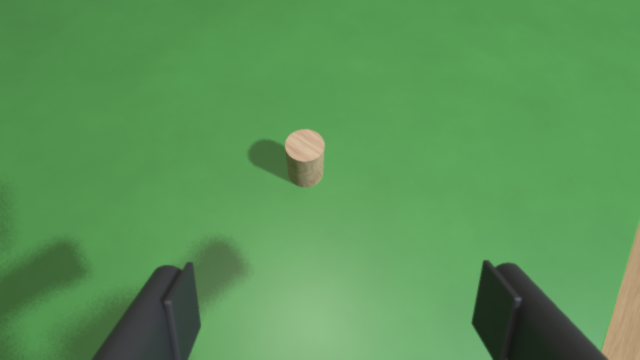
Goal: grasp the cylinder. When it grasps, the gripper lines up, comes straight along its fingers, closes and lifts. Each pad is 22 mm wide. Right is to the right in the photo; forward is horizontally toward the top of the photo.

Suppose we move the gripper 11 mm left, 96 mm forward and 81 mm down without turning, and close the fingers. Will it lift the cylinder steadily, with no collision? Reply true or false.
false

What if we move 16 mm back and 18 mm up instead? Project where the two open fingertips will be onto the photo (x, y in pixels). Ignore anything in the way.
(161, 353) and (525, 348)

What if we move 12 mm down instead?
(208, 303) and (461, 300)

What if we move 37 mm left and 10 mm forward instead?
(76, 259) and (346, 258)
